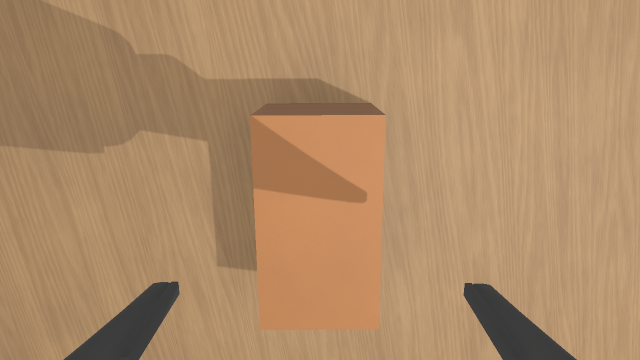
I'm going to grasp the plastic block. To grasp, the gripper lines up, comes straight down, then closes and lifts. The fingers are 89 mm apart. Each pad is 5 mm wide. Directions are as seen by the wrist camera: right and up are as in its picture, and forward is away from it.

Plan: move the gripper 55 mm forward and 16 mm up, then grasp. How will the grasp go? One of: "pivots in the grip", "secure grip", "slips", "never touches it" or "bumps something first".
never touches it

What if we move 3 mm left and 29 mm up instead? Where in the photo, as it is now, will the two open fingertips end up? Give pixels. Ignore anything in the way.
(170, 194) and (454, 195)

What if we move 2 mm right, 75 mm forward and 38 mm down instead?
(232, 327) and (415, 328)

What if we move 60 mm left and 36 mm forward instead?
(57, 264) and (281, 265)
